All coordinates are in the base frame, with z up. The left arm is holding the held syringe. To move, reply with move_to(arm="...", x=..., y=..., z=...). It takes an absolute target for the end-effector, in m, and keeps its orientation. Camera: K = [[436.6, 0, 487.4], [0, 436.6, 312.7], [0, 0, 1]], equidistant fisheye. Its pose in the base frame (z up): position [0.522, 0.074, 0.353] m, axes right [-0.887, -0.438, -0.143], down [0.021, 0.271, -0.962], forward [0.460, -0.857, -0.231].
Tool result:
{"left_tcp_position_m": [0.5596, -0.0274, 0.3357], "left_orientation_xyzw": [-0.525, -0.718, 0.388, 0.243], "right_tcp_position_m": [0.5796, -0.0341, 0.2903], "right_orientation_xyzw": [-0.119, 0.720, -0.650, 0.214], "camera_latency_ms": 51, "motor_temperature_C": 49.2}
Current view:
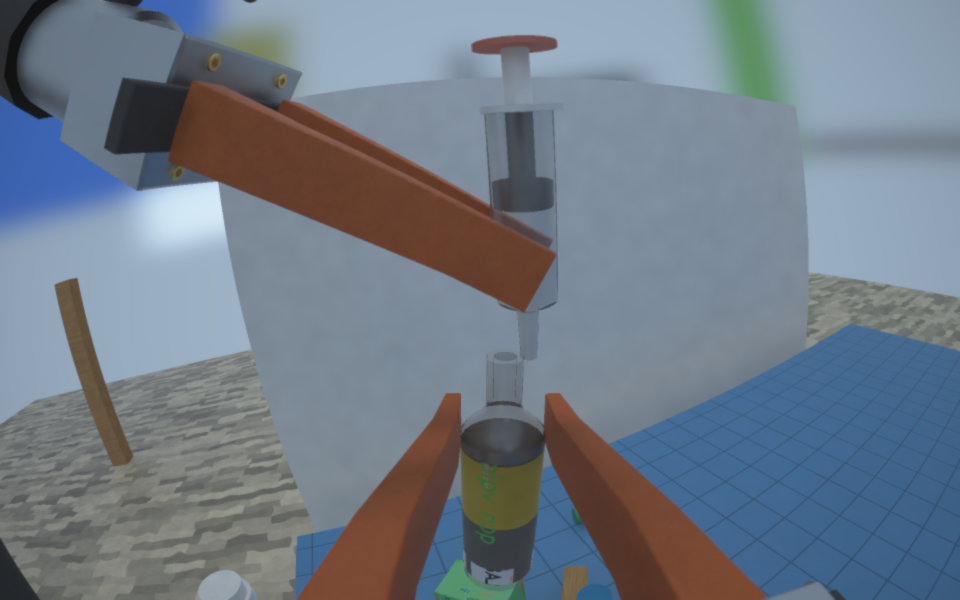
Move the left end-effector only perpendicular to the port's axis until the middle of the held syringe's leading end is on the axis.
move_to(arm="left", x=0.5670, y=-0.0282, z=0.3370)

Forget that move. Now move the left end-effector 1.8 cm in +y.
move_to(arm="left", x=0.5596, y=-0.0094, z=0.3357)
